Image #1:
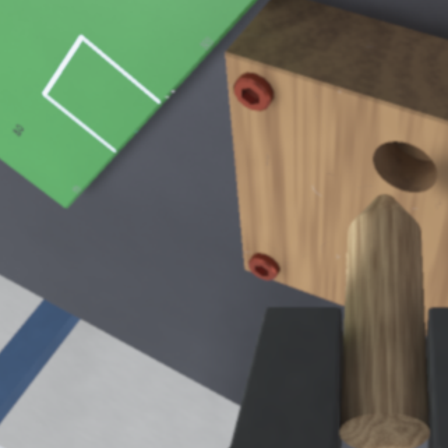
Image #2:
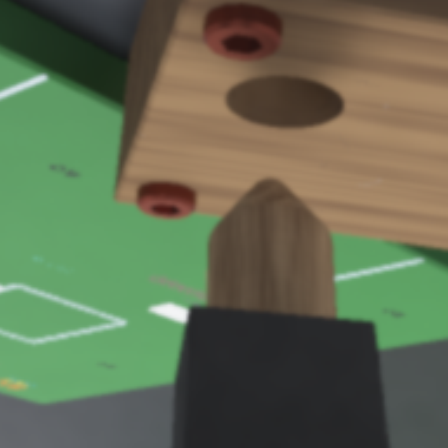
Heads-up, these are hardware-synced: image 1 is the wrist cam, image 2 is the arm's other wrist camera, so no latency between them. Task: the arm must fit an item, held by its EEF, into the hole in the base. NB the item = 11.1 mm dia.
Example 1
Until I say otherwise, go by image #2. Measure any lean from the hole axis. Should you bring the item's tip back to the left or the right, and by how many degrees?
The right, 3°

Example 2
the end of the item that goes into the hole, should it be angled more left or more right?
right

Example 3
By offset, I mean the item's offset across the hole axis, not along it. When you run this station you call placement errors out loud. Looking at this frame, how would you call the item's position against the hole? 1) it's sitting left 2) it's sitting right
1

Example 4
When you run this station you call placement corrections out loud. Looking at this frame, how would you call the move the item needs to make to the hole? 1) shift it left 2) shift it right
2

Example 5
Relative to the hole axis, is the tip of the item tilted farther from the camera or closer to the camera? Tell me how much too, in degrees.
20° farther

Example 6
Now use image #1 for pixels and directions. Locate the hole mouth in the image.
[404, 167]

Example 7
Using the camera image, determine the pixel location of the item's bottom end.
[384, 200]

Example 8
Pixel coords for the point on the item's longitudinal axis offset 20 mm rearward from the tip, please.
[384, 307]

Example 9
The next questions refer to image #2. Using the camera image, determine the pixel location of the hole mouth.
[284, 103]

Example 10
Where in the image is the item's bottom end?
[269, 189]

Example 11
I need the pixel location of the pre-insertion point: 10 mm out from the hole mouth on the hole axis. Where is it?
[278, 200]

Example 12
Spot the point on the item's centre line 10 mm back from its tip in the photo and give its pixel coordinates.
[270, 274]

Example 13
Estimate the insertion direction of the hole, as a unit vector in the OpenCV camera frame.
[0.07, -0.92, 0.39]

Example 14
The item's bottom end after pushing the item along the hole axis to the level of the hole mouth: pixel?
[275, 103]

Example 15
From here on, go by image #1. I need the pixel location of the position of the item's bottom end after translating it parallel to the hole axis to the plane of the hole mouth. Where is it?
[403, 163]
